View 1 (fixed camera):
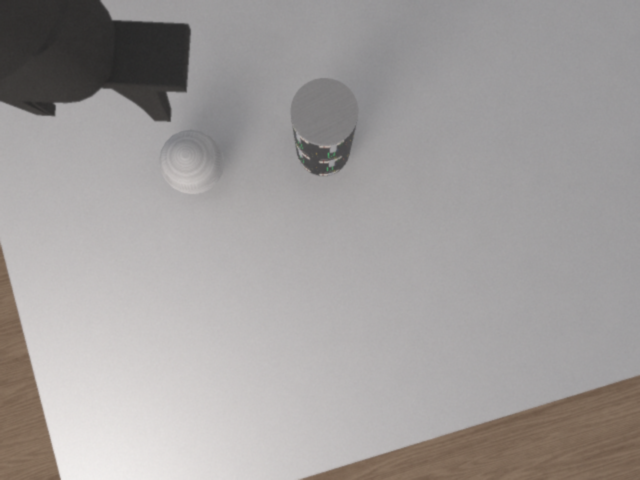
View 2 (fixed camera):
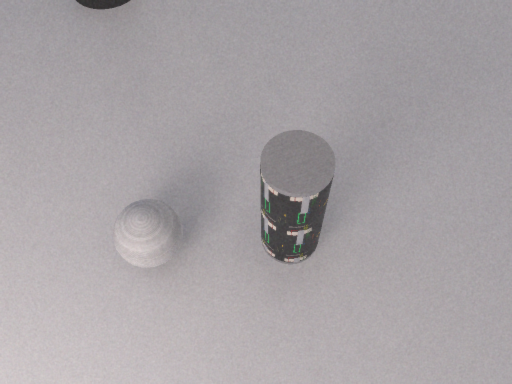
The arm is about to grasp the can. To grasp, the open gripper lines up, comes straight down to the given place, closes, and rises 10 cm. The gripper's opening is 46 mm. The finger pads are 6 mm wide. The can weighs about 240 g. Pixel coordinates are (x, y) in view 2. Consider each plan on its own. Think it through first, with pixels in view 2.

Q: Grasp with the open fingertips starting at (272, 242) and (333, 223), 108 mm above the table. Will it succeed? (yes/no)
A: Way in: clear.
Between the pads: nothing. They close 13 mm to the side of it.
Answer: no

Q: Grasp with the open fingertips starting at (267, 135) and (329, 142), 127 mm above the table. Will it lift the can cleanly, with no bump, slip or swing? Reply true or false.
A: Way in: clear.
The fingers overlap it by 7 mm from their tips.
They meet a corner or a slope.
That's too steep for friction to hold.
Answer: false
